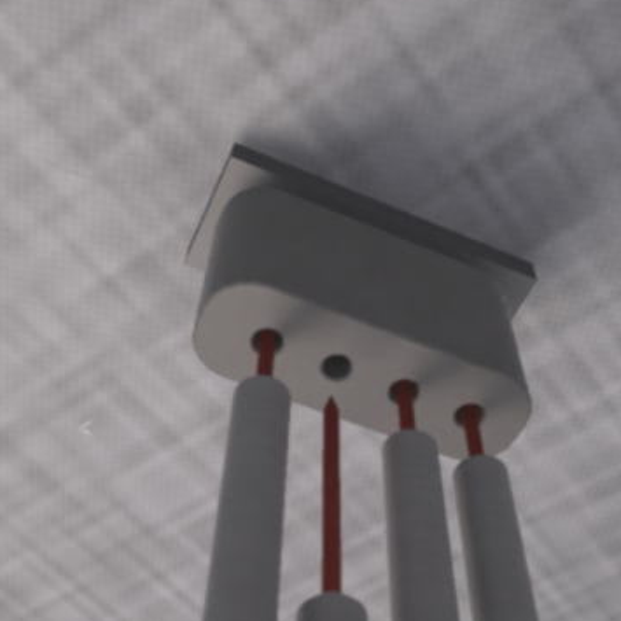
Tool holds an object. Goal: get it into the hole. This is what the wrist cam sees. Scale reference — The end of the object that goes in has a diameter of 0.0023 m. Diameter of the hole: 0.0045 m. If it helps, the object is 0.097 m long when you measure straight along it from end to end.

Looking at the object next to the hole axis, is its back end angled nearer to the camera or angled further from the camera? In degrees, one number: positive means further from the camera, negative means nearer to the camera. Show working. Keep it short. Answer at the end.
Tip at (331,396)
30 mm back along its center line: (331,560)
If it were straight, that would be at (329,560)
The difference has a component of 0.4 px nearer to the camera
At about 6.23 px/mm, that's 0.4 / 6.23 = 0.1 mm
Its back end leans asin(0.1 / 30) = 0° that way
Final answer: 0
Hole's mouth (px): (337,367)
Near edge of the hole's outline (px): (337,355)
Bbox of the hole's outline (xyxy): [321, 355, 352, 380]
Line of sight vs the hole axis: 37°
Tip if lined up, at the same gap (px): (337,396)
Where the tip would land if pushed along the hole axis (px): (331,367)
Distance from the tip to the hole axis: 0.8 mm
